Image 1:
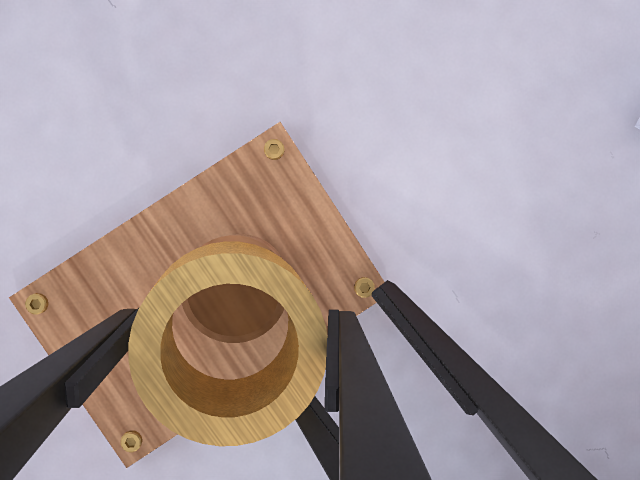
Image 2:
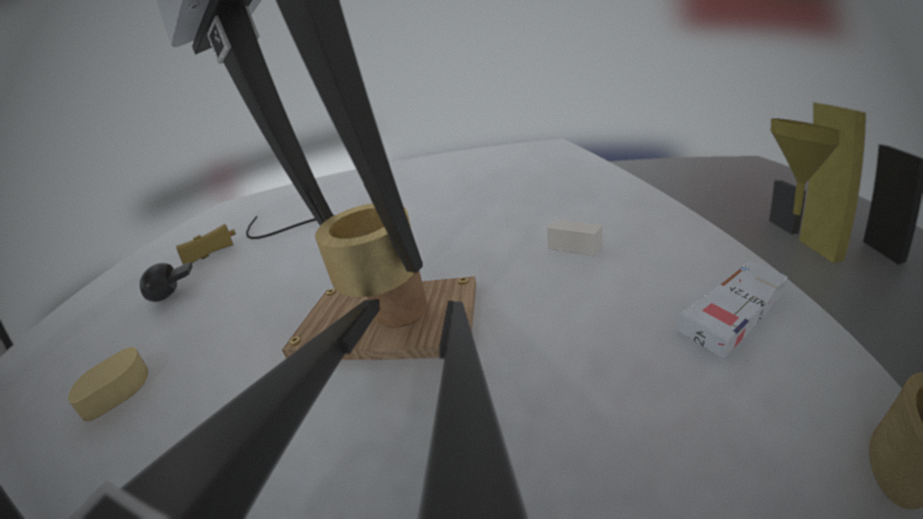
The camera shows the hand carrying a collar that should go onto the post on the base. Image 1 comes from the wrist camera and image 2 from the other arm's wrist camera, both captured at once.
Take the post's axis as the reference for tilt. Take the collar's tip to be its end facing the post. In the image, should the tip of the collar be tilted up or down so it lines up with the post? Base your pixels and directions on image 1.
down
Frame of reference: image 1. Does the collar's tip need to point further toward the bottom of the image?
Yes
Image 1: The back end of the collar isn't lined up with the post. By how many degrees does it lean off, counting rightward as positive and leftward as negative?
+5°
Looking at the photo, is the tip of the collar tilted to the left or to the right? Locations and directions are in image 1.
To the left.
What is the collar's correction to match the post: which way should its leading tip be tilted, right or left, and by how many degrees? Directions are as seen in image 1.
Right, 5 degrees
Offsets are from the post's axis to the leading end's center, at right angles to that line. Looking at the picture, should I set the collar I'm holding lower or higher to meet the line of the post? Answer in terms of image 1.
higher
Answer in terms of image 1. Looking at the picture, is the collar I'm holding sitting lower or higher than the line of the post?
lower
